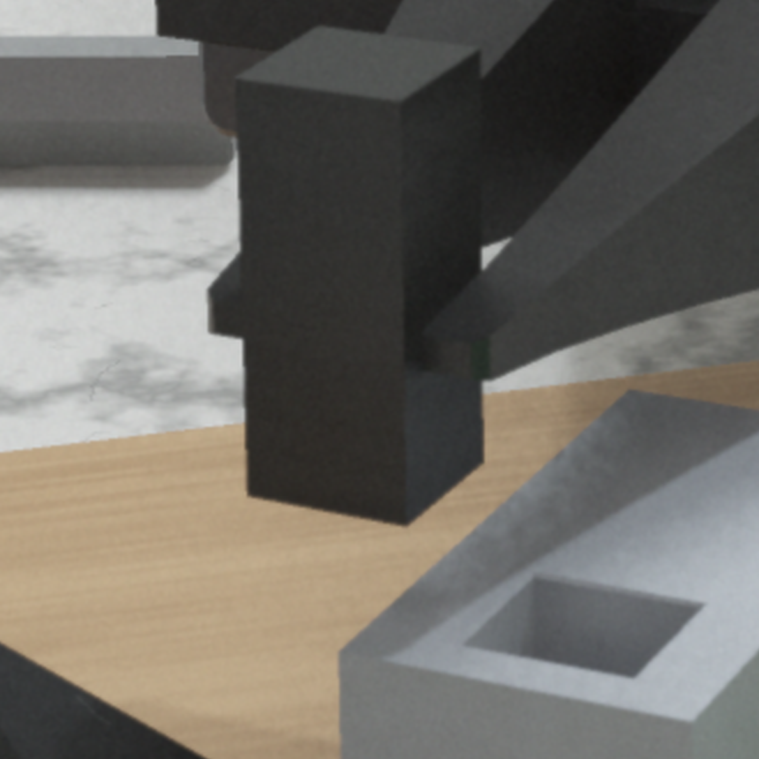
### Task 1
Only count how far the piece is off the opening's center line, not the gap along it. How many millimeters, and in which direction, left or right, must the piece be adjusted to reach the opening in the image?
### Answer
18.7 mm, right
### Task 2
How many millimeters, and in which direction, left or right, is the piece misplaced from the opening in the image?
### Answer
18.7 mm, left
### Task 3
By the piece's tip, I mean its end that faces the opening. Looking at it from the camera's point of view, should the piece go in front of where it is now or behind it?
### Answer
front
